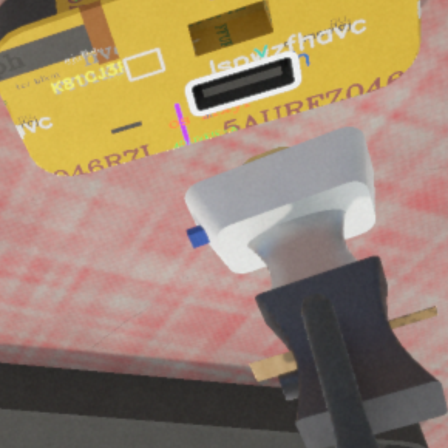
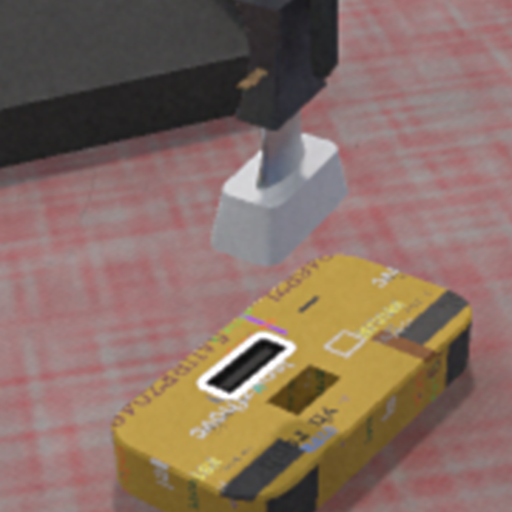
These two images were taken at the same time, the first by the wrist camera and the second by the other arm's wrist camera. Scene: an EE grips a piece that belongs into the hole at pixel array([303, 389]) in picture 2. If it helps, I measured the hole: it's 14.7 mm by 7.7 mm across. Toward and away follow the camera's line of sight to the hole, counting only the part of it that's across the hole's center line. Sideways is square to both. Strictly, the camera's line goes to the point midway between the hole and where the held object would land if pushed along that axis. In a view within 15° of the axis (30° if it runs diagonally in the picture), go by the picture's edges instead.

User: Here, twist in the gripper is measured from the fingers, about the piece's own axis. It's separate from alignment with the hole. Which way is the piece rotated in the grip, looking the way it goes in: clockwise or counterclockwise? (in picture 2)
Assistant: counterclockwise

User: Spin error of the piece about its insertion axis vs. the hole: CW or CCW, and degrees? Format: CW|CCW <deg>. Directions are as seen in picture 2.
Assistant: CCW 6

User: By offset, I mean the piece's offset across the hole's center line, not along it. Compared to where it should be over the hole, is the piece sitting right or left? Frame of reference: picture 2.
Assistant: left

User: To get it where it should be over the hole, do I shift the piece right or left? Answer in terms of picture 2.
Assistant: right

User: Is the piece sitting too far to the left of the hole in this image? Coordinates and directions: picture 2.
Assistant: Yes

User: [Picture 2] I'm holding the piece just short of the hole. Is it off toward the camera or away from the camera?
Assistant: It's off away from the camera.

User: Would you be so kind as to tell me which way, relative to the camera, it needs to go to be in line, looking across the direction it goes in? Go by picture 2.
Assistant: Toward the camera

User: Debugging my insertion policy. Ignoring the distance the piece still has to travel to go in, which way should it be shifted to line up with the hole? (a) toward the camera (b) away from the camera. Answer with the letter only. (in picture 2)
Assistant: a

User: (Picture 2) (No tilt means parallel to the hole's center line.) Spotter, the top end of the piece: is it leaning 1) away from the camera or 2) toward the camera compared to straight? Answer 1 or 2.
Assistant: 2

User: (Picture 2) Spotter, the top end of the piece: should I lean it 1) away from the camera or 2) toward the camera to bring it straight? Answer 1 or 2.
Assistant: 1
